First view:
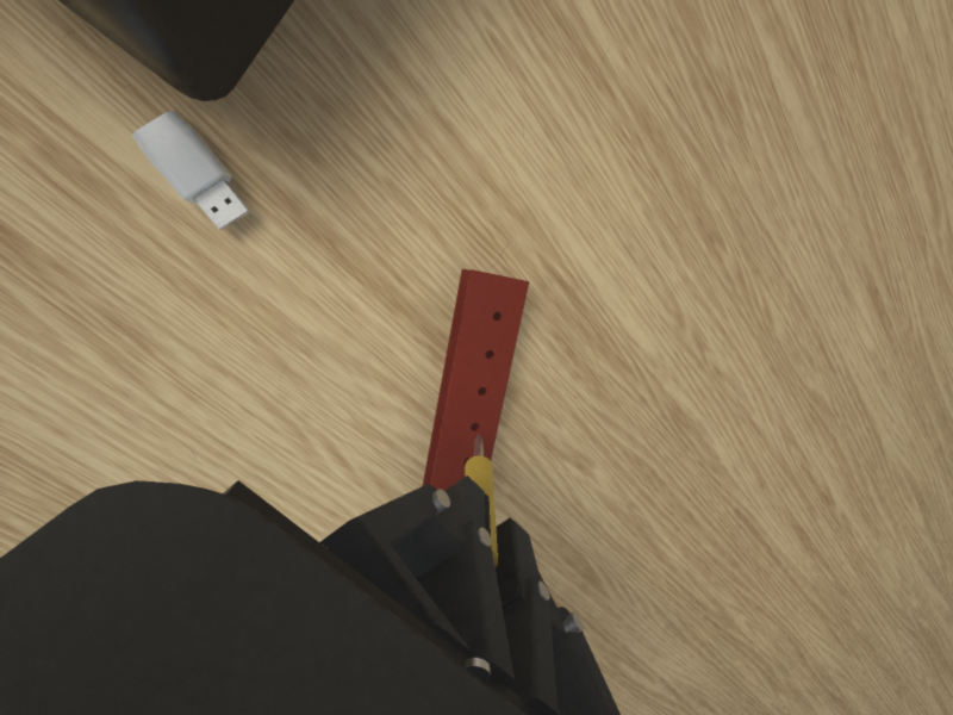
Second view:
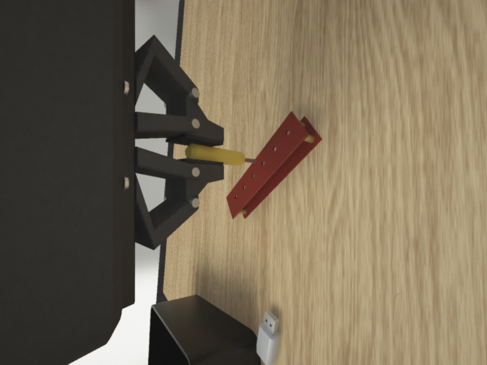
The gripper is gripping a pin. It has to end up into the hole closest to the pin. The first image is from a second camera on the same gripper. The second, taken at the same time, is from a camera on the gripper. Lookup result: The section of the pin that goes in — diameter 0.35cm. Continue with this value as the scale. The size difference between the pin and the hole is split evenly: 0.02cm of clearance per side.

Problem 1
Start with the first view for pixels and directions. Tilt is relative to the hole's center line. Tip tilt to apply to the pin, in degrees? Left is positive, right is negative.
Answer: +16°
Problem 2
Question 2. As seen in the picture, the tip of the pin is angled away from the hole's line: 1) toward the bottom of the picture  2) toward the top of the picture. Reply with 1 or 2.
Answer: 2
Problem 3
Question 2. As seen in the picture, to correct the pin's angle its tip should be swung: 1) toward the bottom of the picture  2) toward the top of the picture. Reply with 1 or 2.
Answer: 1
